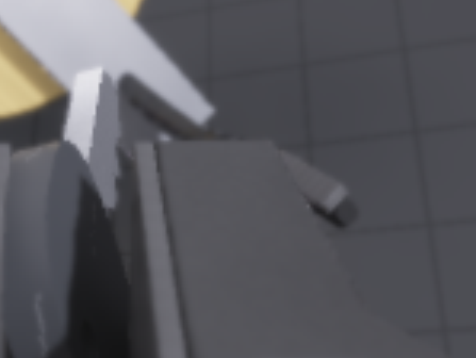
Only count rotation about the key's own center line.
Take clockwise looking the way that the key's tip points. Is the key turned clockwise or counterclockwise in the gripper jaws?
counterclockwise
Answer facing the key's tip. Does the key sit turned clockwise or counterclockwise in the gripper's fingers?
clockwise
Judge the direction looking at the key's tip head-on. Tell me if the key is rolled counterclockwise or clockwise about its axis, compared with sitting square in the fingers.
clockwise
